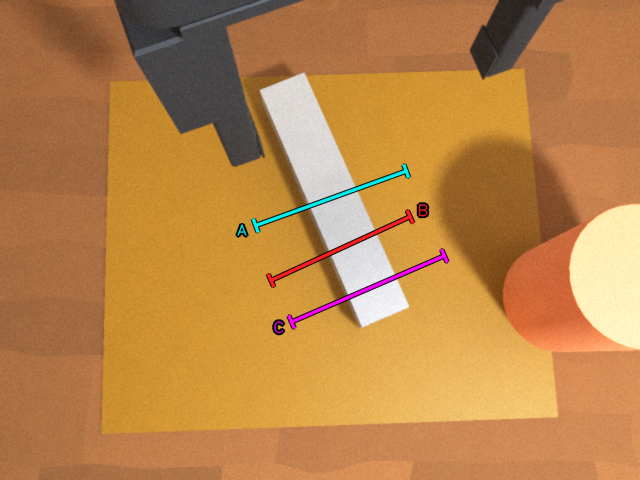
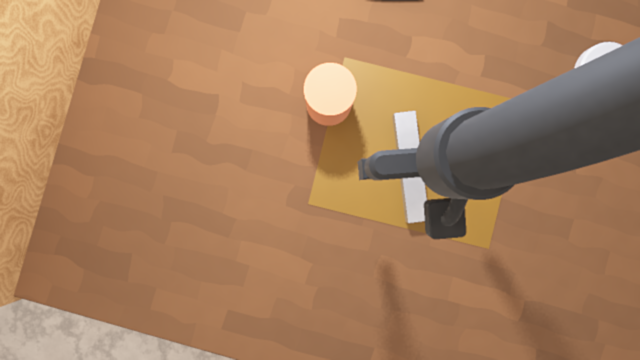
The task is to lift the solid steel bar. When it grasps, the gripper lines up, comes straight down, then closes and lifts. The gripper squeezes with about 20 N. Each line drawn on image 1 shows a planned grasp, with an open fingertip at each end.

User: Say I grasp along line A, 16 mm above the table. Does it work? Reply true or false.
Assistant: true
